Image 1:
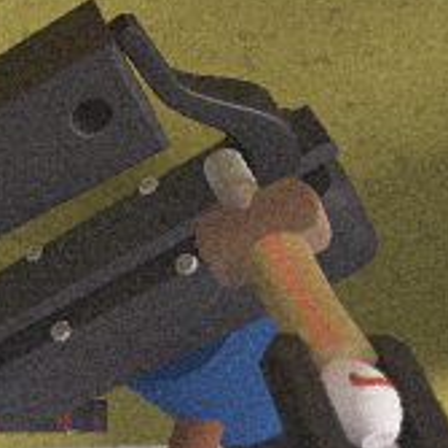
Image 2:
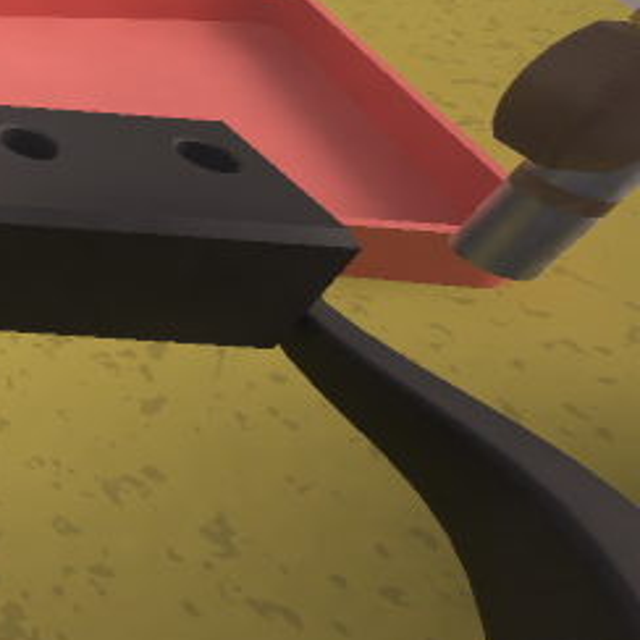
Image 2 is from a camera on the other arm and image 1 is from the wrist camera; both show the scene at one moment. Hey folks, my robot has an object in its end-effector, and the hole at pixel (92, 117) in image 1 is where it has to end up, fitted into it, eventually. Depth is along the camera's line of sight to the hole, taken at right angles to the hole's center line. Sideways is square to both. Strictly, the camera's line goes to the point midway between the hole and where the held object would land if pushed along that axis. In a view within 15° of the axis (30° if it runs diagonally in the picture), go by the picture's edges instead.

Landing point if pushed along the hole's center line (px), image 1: (216, 155)

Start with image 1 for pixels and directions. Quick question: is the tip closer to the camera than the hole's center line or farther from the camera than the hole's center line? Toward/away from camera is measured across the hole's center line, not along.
Farther

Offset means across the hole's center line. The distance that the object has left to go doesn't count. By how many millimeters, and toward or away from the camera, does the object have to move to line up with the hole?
19.5 mm toward the camera.
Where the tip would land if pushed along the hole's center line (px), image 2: (469, 278)
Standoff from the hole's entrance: 2.9 mm
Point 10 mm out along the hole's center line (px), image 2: (252, 87)
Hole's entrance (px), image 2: (207, 154)
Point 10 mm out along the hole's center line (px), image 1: (104, 150)
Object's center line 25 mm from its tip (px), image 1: (274, 256)
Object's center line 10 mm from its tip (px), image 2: (567, 183)
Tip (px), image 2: (490, 258)
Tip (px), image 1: (221, 164)
